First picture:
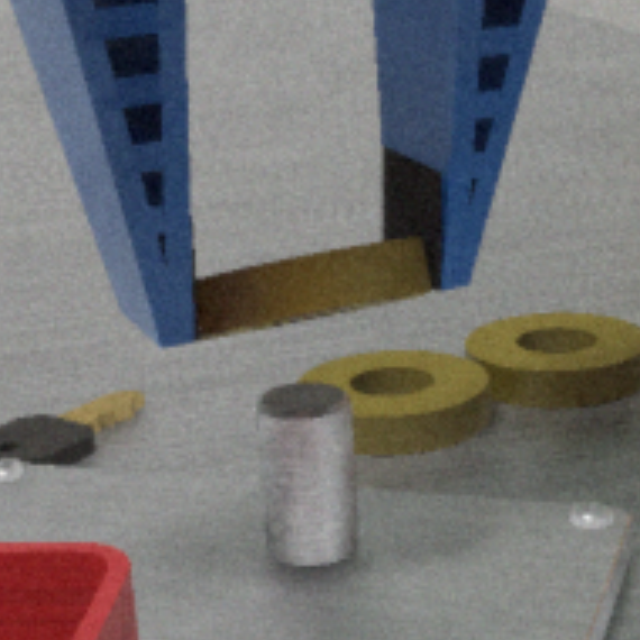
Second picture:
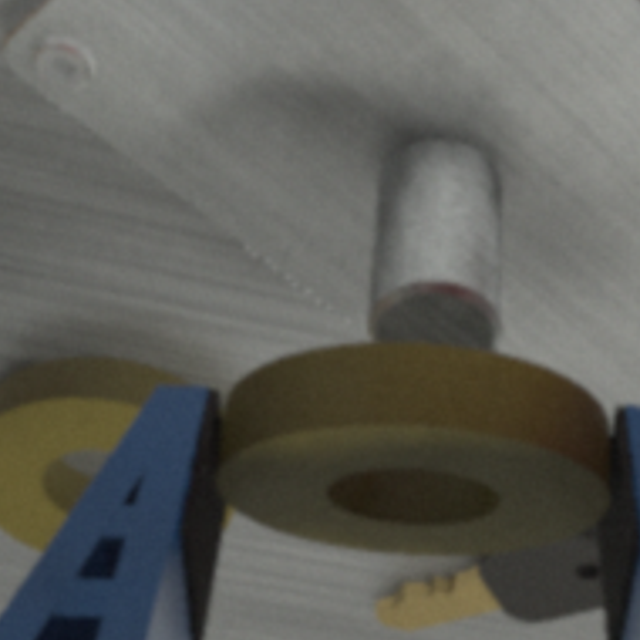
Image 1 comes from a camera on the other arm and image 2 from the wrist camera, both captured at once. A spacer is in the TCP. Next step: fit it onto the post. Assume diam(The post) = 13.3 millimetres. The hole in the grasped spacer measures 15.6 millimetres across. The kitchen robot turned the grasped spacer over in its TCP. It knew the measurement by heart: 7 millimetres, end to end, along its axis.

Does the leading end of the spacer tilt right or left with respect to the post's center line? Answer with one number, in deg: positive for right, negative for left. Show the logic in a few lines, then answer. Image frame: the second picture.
Leading end at (418, 420)
10 mm back along its center line: (411, 525)
If it were straight, that would be at (414, 506)
The difference has a component of 2.1 px left
At about 11.4 px/mm, that's 2.1 / 11.4 = 0.2 mm
Its rear end leans asin(0.2 / 10) = 1° that way, so its leading end points right
So: 1
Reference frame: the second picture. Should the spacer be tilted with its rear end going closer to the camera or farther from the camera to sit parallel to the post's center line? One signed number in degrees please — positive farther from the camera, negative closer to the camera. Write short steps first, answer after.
Leading end at (418, 420)
10 mm back along its center line: (411, 525)
If it were straight, that would be at (414, 506)
The difference has a component of 24.2 px farther from the camera
At about 7.09 px/mm, that's 24.2 / 7.09 = 3.4 mm
Its rear end leans asin(3.4 / 10) = 20° that way, so its leading end points closer to the camera
So: -20
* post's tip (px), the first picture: (302, 396)
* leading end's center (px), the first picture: (305, 318)
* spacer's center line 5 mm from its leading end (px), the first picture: (298, 282)
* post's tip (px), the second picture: (434, 336)
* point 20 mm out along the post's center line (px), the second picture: (429, 498)
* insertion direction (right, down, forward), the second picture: [-0.01, -0.69, 0.72]
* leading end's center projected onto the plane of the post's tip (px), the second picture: (421, 335)
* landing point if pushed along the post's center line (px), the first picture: (310, 394)
